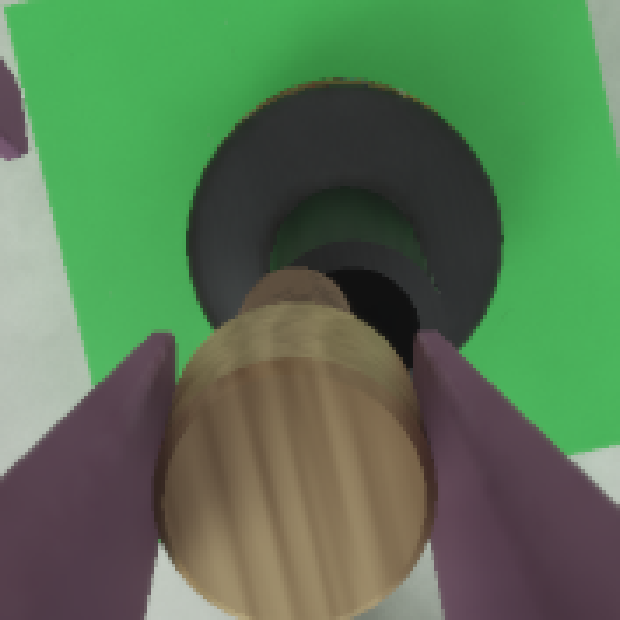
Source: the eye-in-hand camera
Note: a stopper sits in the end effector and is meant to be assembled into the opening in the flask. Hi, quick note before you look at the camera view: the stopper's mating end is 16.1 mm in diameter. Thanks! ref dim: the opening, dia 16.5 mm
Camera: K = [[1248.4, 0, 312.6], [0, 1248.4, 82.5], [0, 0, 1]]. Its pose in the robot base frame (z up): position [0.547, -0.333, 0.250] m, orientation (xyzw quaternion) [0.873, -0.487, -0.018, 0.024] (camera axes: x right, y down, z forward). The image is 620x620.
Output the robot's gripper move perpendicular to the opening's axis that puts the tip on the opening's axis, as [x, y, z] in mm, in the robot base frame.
[0.4, -7.7, 0.0]
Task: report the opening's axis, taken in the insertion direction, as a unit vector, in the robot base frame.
[0.00, 0.00, -1.00]
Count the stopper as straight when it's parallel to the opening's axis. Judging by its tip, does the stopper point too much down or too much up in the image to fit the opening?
up
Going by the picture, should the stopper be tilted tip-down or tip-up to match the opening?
tip-down
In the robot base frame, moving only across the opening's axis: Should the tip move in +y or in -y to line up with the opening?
-y
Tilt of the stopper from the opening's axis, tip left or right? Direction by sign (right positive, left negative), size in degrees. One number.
-1
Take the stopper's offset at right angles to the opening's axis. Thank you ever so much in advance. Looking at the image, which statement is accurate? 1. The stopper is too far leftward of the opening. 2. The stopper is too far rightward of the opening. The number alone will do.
1
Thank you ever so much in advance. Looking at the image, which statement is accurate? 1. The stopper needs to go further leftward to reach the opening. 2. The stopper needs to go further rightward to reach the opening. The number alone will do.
2
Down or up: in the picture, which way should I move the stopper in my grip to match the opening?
down
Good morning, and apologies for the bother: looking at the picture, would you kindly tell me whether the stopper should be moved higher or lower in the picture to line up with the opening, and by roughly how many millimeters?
Lower, by 3.7 mm
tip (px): [295, 321]
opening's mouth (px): [352, 335]
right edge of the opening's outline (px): [421, 335]
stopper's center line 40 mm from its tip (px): [295, 470]
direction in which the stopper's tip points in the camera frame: [-0.01, -0.12, 0.99]
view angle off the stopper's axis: 18°
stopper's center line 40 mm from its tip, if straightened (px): [284, 443]
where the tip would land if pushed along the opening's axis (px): [296, 304]
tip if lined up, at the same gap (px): [354, 353]
